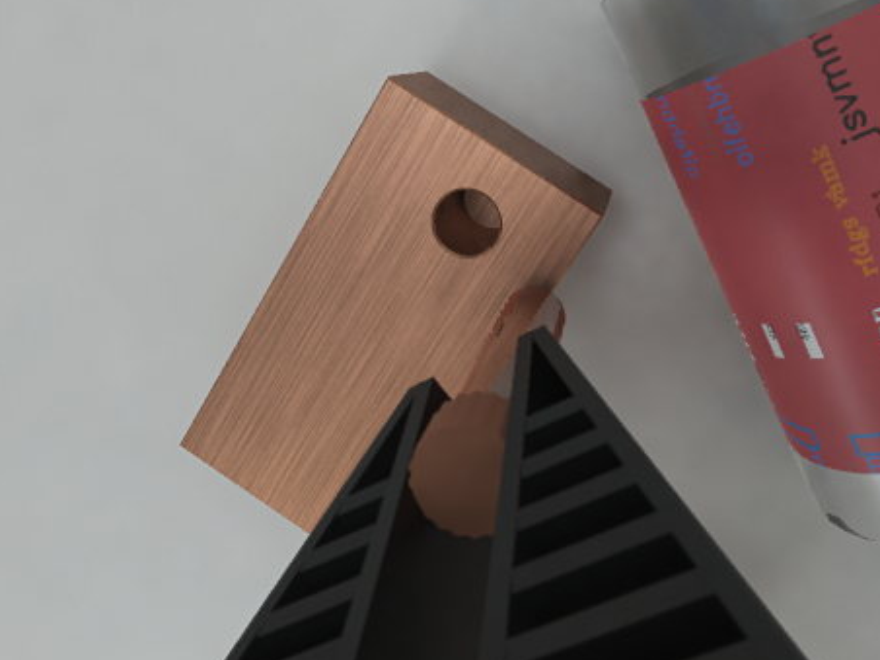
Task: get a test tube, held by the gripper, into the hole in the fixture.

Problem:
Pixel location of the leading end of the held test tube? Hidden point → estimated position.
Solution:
(534, 315)
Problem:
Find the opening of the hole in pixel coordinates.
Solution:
(466, 223)
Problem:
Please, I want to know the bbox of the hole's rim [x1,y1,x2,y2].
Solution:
[433, 190, 499, 256]
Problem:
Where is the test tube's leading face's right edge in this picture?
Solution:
(563, 316)
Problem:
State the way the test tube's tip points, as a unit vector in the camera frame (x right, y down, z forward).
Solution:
[0.15, -0.19, 0.97]
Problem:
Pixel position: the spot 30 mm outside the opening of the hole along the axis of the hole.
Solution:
(404, 280)
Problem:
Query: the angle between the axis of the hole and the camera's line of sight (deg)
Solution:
18
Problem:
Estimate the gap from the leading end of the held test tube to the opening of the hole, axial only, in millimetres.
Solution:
4.0
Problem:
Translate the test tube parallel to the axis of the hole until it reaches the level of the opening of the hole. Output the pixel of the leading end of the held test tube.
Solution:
(538, 306)
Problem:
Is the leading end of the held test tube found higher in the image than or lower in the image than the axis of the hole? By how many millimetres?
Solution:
11.9 mm lower
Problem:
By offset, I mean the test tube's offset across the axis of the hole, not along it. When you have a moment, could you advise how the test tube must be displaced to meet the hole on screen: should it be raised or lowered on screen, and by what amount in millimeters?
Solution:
Raised, 11.9 mm
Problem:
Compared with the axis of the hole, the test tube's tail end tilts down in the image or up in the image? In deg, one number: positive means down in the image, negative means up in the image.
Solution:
1
